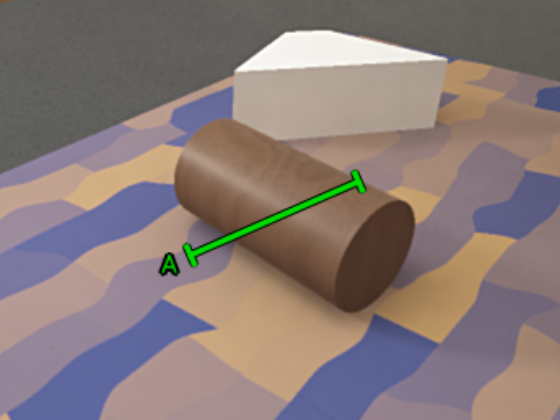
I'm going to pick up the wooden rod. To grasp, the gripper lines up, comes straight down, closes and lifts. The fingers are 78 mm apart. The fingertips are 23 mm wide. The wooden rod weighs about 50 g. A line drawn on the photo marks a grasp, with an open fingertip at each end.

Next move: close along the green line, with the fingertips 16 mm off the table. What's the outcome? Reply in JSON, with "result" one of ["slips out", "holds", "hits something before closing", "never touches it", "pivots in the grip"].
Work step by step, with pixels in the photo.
Open fingertips: (190, 255) and (358, 181)
Way in: clear.
The fingers overlap it by 22 mm from their tips.
Width at the pads: 37 mm
Once gripped, the pads press on it head-on.
Weight: about 50 g
Center of mass: (287, 208), 1 mm horizontally from the middle of where it's gripped
The pads can hold that.
Answer: {"result": "holds"}
